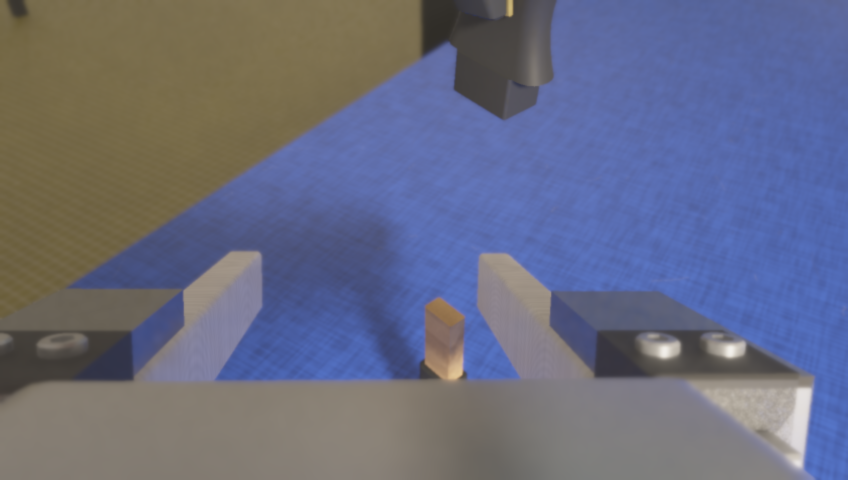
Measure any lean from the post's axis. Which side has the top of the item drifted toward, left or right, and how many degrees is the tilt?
Right, 3°
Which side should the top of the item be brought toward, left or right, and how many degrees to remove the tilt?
Left, 3°
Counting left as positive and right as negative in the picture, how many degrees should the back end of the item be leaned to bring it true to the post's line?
3°
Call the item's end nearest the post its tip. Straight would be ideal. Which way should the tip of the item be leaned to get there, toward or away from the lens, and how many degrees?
Toward the lens, 5°
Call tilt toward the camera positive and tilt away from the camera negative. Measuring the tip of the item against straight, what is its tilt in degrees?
-5°
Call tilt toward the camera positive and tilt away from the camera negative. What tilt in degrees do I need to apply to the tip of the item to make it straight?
+5°
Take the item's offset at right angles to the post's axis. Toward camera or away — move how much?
1.9 mm away from the camera.
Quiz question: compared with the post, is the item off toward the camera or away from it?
Toward it
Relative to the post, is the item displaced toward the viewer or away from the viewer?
Toward the viewer
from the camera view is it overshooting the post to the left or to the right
to the right
